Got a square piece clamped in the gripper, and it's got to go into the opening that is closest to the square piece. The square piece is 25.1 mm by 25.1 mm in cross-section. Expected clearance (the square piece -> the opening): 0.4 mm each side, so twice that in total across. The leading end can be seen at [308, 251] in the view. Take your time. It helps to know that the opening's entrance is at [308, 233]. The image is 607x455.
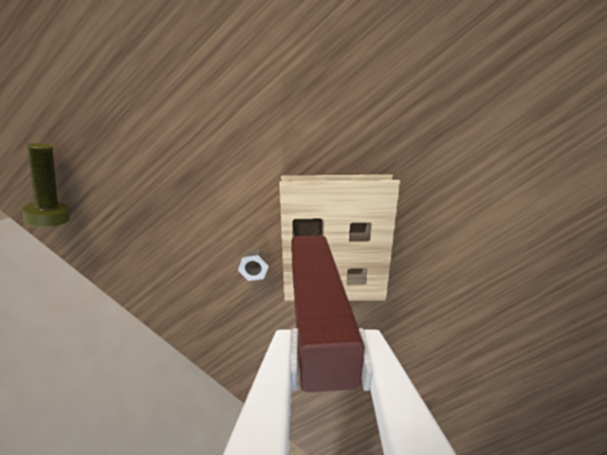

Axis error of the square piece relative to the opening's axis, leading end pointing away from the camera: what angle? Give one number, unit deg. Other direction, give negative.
0

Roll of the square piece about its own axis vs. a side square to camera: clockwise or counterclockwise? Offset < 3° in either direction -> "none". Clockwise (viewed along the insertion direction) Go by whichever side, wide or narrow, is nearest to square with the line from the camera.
clockwise

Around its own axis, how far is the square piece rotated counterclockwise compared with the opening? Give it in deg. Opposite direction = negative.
-1

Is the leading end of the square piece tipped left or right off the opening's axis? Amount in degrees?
left, 4°

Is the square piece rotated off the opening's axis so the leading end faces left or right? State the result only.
left

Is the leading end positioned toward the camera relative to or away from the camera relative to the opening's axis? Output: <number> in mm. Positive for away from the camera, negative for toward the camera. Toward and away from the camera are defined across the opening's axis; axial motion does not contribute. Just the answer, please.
+1
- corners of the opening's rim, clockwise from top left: [291, 218], [324, 218], [323, 247], [292, 247]
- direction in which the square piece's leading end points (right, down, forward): [-0.07, -0.38, 0.92]
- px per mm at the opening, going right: 1.2
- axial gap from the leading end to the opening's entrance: 30 mm
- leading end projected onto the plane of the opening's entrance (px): [308, 234]
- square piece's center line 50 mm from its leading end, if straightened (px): [310, 291]
